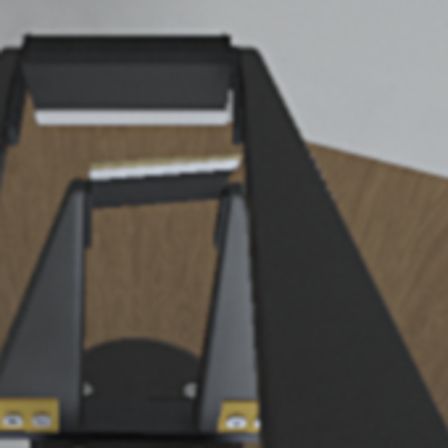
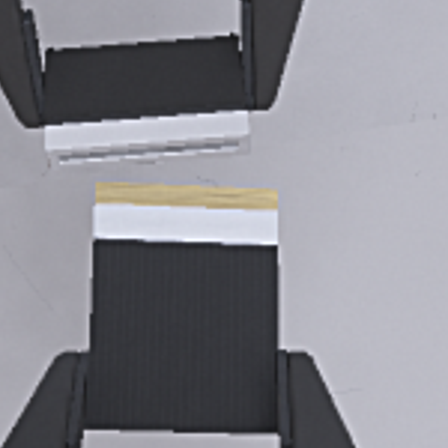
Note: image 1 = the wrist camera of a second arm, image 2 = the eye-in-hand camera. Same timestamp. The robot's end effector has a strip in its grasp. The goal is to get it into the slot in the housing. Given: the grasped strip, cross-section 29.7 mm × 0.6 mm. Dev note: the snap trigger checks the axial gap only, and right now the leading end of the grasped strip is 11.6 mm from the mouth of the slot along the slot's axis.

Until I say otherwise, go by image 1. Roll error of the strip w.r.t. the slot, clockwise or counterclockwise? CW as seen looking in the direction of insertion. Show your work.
Across its leading end, its midline runs from (94, 164) to (238, 154)
Matched to the slot, that would run from (94, 157) to (239, 161)
So it's rolled about 6° clockwise
Final answer: Clockwise

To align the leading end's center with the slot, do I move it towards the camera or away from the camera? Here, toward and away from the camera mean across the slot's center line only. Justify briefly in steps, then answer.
Image 1: leading end at (167, 159), slot at (132, 109)
Image 2: leading end at (187, 186), slot at (148, 152)
Let g be the gap along the axis, d the offset away from image 1's camera, and s the offset to the right in image 1
s ≈ 5.8 mm
In image 1 it looks 10.3 mm out along the axis: 0.45 g - 0.89 d + 0.03 s = 10.3
In image 2 it looks 5.6 mm out along the axis: 0.77 g + 0.64 d + 0.02 s = 5.6
Solving: g = 11.7 mm, d = -5.5 mm
Final answer: Away

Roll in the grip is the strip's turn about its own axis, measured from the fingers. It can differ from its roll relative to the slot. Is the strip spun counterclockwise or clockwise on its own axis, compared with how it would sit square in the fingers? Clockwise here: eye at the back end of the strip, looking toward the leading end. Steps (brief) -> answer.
Across its leading end, its midline runs from (94, 164) to (238, 154)
Square in the fingers, that would run from (94, 157) to (239, 161)
So it's rolled about 6° clockwise
Final answer: Clockwise

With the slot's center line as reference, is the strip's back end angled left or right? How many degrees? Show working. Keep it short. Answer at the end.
Leading end at (167, 159)
30 mm back along its center line: (158, 193)
If it were straight, that would be at (169, 214)
The difference has a component of 9.0 px left
At about 4.48 px/mm, that's 9.0 / 4.48 = 2.0 mm
Its back end leans asin(2.0 / 30) = 4° that way, so its leading end points right
Final answer: Left, 4 degrees

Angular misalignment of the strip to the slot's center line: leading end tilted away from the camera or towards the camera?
Towards

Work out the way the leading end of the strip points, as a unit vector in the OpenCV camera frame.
[0.08, -0.33, -0.94]

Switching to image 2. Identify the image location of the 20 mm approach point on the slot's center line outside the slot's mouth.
(153, 248)

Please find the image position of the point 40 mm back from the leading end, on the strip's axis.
(183, 421)

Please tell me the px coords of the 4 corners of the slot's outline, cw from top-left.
(58, 156), (237, 142), (237, 148), (60, 162)

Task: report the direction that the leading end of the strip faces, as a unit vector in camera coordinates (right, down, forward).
[0.01, -0.96, 0.29]

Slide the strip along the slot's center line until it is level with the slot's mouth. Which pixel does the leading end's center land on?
(183, 130)

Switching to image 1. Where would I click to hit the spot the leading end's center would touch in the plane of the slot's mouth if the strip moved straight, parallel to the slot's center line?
(166, 133)

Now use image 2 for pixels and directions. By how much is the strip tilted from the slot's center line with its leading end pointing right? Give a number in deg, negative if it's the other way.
4

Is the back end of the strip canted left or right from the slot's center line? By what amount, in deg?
Left, 4 degrees
